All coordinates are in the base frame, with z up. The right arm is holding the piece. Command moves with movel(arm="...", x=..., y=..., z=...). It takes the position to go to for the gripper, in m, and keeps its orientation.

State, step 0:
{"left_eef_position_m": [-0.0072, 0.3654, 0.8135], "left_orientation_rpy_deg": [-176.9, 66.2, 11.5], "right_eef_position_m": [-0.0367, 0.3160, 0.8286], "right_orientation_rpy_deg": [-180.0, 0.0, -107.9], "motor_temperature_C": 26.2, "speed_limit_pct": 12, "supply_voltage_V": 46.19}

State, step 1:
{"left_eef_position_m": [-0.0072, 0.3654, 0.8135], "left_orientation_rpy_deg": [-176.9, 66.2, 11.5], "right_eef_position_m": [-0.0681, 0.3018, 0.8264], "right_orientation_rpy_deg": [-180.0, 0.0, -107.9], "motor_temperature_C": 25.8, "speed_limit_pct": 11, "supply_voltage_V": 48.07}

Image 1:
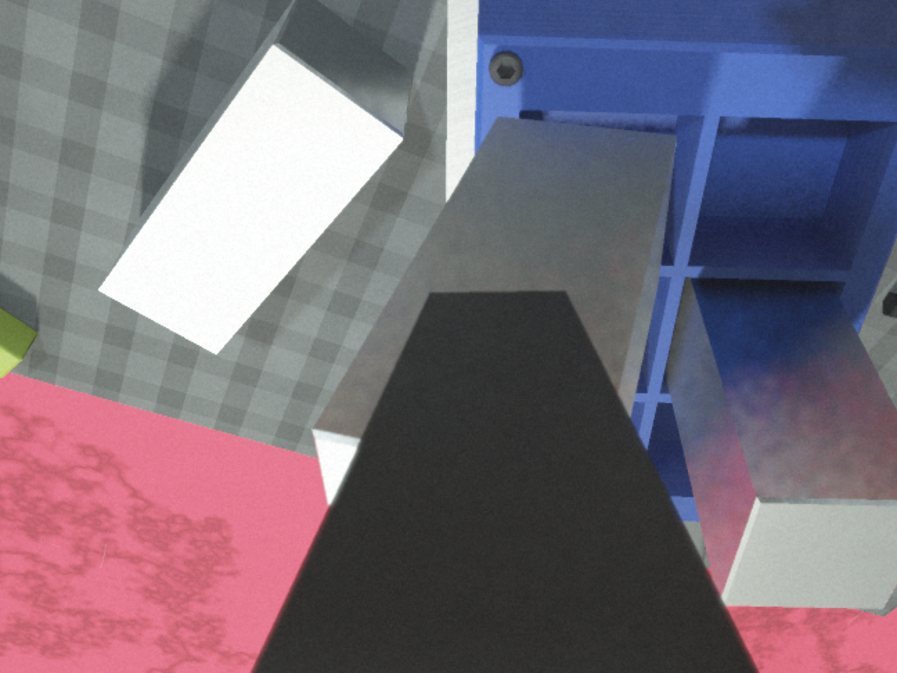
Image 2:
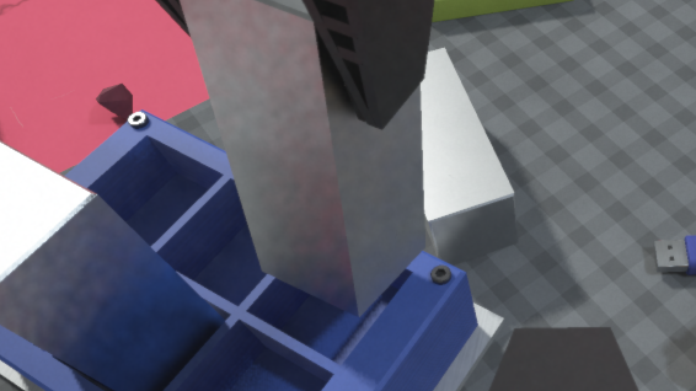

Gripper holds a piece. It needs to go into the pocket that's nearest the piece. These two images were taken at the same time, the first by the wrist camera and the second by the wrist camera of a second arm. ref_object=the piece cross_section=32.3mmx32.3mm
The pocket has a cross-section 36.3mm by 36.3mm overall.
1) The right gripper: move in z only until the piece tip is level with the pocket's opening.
movel(arm="right", x=-0.0681, y=0.3018, z=0.8115)
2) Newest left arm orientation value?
[-176.9, 66.2, 11.5]
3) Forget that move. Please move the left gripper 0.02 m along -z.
movel(arm="left", x=-0.0072, y=0.3654, z=0.7935)
